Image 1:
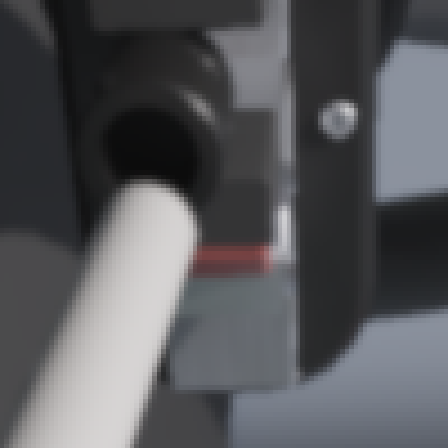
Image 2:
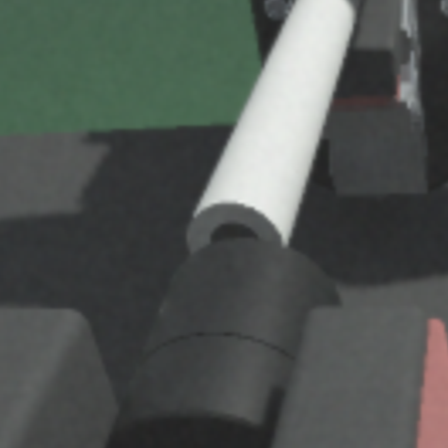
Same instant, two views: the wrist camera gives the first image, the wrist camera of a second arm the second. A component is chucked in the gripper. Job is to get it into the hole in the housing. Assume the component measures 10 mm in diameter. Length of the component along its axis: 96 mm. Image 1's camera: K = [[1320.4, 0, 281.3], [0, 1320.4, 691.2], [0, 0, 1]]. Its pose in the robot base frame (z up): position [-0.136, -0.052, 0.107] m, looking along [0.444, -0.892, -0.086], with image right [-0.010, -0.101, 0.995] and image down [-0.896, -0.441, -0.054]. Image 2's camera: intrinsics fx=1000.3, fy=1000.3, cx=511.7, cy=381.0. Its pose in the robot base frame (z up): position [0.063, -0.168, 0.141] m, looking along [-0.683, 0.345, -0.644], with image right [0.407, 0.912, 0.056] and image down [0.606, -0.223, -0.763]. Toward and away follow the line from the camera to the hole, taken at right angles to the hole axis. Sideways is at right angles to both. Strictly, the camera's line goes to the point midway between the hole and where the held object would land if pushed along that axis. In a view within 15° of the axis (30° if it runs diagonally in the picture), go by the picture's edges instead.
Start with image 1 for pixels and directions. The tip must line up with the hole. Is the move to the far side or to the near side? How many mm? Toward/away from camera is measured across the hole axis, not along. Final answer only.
3.6 mm to the near side
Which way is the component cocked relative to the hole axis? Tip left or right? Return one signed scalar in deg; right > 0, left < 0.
3
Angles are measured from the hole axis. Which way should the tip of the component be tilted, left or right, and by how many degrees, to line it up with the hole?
Left, 3 degrees
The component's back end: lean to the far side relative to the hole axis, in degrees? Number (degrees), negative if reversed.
1
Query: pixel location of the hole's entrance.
(149, 158)
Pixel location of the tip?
(147, 232)
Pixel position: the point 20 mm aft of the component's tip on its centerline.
(115, 315)
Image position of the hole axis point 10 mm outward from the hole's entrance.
(140, 192)
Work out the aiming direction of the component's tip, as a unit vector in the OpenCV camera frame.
[0.08, -0.66, 0.75]
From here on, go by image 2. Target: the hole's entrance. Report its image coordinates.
(258, 308)
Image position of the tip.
(235, 245)
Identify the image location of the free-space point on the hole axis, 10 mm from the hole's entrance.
(273, 251)
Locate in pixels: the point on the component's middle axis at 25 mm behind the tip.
(274, 144)
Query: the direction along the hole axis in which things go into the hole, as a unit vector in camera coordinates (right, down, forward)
[0.03, 0.65, -0.76]
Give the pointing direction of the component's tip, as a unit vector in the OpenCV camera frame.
[0.03, 0.61, -0.79]
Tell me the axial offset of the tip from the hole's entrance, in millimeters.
10.7
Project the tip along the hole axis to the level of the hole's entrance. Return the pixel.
(215, 305)
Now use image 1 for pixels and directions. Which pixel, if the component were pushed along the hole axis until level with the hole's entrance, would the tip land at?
(157, 194)
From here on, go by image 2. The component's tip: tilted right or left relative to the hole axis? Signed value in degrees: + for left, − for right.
1
